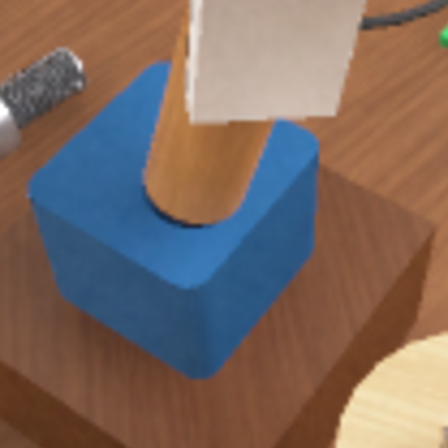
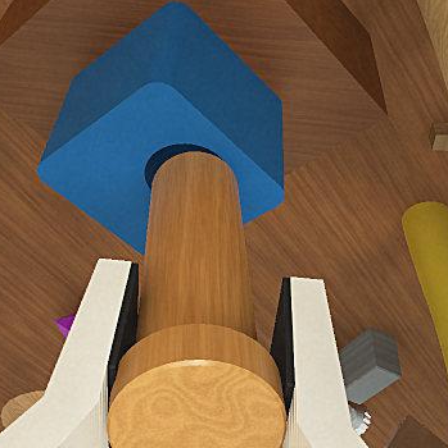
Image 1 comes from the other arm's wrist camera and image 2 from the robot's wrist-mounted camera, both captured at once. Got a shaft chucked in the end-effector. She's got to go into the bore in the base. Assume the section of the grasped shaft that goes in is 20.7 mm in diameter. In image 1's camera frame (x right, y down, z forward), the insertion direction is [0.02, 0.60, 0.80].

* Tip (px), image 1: (195, 181)
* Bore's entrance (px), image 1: (194, 186)
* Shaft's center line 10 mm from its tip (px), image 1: (205, 150)
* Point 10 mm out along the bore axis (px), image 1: (191, 155)
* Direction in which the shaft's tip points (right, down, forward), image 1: [-0.24, 0.55, 0.80]
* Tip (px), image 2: (194, 190)
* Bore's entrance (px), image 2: (187, 176)
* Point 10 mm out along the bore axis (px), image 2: (183, 205)
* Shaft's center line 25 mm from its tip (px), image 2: (195, 249)
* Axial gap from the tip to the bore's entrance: 4.5 mm
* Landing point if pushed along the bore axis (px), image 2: (196, 177)
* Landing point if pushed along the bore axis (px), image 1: (196, 195)

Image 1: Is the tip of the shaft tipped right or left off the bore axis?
Left

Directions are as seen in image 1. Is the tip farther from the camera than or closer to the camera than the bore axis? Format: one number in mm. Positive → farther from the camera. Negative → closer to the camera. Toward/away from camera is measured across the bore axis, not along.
-2.2

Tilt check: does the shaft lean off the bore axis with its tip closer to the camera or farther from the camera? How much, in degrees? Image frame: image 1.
4° farther

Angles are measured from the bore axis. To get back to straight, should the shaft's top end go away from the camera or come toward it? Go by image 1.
Away

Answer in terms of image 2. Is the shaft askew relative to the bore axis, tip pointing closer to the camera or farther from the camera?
Farther

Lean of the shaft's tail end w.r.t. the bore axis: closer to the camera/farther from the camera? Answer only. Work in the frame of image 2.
Closer
